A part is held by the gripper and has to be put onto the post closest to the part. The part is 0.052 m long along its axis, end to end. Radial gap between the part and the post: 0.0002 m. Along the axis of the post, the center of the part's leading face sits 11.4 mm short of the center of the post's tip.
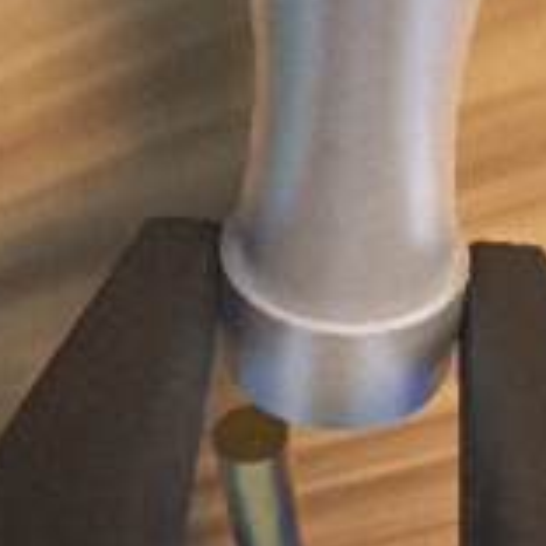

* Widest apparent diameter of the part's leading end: 230 px
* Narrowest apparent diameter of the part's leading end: 162 px
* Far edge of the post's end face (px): x=247, y=405
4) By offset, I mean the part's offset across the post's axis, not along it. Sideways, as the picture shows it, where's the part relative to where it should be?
Too far right
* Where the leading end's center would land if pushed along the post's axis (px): x=346, y=450
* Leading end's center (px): x=337, y=346
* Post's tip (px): x=250, y=433
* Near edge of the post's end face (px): x=253, y=463
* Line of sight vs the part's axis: 45°
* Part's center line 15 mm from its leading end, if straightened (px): x=322, y=172
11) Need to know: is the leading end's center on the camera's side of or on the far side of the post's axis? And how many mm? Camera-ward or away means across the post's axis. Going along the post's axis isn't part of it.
2.9 mm to the camera's side
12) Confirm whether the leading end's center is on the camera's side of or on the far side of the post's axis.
Camera's side
